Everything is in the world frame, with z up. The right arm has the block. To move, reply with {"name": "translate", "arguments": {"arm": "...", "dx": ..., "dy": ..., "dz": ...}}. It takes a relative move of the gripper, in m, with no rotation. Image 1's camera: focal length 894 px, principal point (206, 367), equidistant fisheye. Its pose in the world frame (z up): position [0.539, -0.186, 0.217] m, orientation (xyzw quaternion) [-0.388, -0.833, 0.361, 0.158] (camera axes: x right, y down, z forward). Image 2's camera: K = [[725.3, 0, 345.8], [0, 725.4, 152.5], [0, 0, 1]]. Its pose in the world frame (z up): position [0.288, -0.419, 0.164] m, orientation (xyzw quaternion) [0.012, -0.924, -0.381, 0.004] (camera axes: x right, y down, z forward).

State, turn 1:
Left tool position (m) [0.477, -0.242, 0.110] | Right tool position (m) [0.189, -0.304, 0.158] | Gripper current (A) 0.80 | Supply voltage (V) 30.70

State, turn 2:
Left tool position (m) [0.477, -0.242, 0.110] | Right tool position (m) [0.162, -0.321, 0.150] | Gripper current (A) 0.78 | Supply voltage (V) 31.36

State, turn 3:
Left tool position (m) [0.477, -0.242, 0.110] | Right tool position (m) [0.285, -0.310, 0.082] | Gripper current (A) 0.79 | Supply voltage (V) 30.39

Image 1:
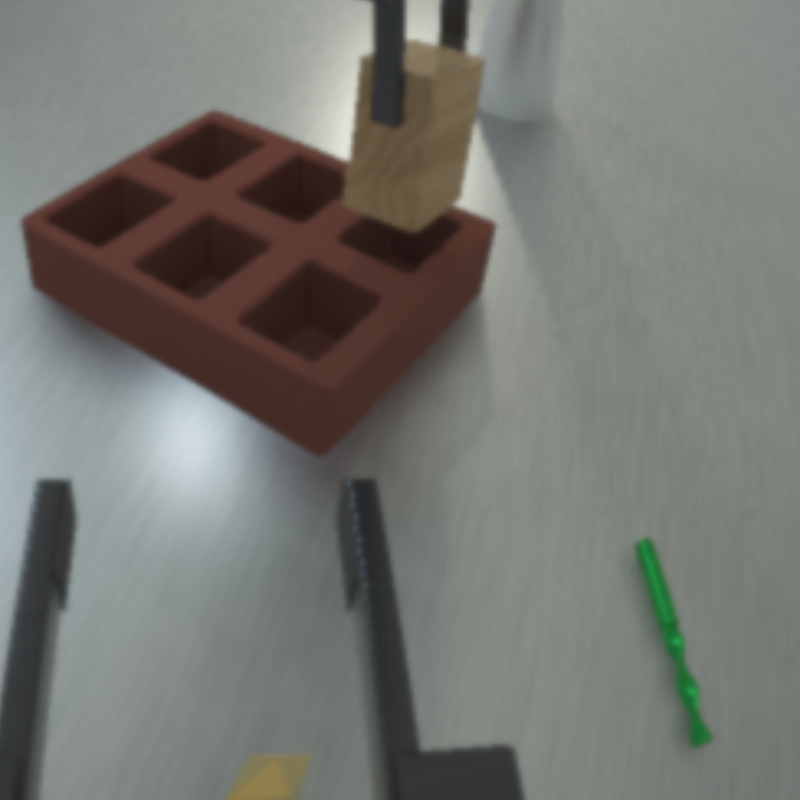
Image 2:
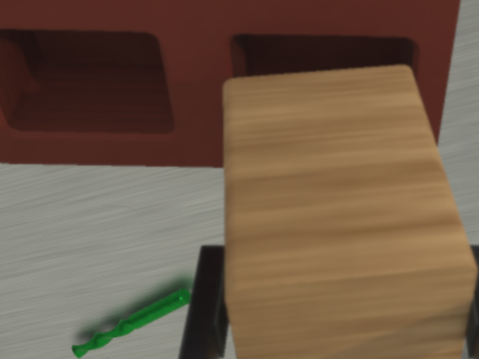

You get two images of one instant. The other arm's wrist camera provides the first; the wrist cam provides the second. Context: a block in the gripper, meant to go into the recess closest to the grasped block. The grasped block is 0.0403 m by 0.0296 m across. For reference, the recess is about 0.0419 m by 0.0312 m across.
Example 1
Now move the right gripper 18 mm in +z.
{"name": "translate", "arguments": {"arm": "right", "dx": 0.000, "dy": 0.000, "dz": 0.018}}
